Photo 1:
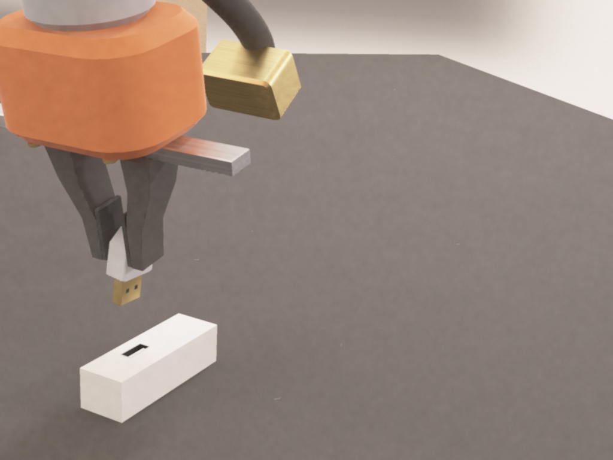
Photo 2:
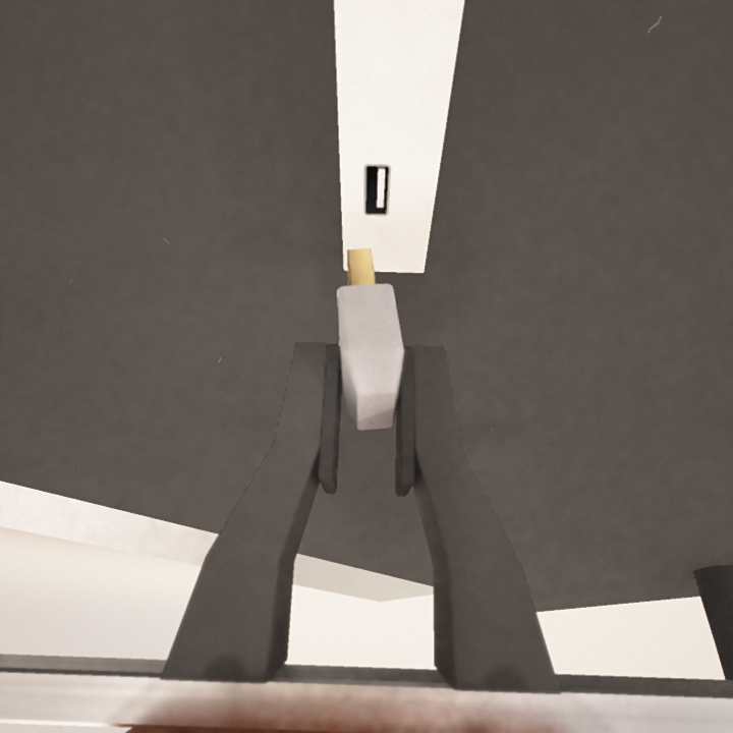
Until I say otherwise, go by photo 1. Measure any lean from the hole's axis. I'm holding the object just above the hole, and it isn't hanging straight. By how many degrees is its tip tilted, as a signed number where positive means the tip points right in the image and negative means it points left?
-6°
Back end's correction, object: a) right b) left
b
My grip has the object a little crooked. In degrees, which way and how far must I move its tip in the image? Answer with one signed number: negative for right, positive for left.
-6°
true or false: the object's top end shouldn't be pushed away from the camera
false
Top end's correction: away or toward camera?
away
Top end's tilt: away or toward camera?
toward
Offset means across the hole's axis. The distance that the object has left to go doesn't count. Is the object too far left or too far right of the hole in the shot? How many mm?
Left, 3.6 mm
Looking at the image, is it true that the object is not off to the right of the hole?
Yes
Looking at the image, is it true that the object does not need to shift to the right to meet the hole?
No
